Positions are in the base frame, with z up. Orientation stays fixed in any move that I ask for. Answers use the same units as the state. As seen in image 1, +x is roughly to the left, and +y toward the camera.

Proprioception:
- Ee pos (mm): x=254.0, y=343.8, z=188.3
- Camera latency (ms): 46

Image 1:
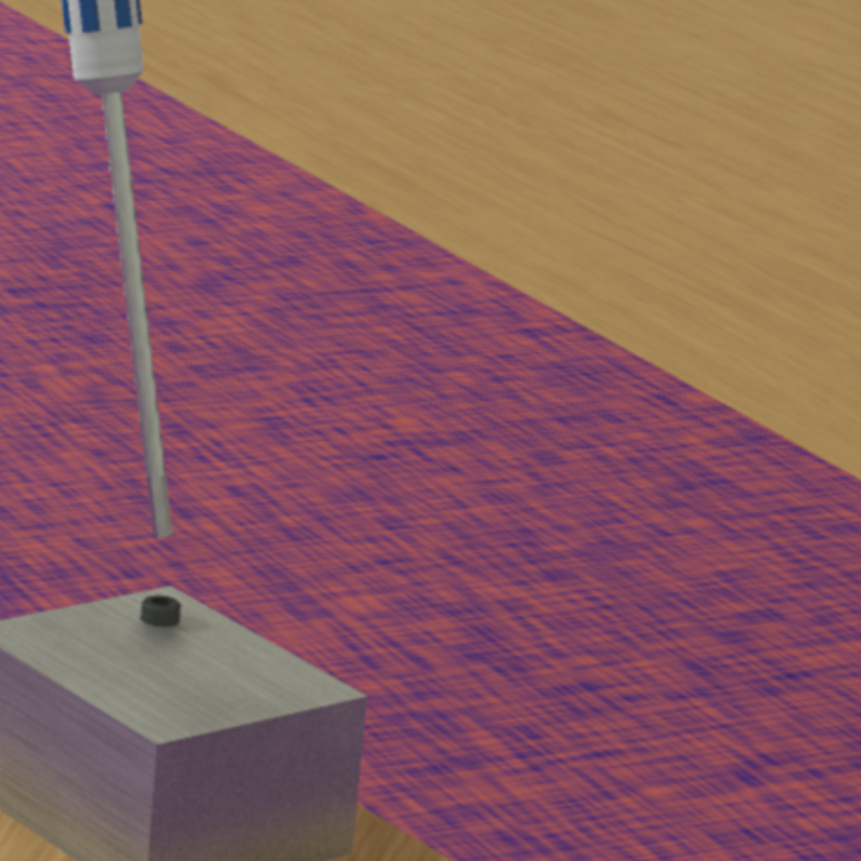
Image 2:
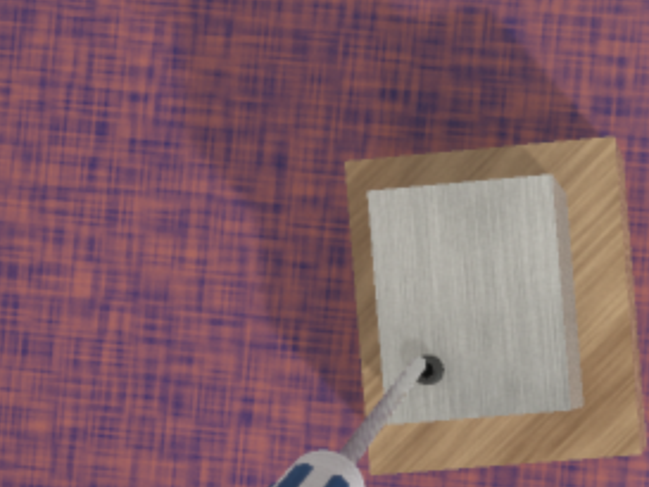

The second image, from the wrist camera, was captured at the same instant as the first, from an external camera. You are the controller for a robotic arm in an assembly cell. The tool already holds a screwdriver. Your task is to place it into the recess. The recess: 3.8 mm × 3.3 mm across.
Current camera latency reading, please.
46 ms
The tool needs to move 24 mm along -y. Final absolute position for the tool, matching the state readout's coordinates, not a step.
x=254.0, y=319.8, z=188.3
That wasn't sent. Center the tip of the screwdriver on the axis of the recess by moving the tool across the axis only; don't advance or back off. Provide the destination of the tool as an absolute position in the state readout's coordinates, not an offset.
x=253.2, y=341.8, z=188.3
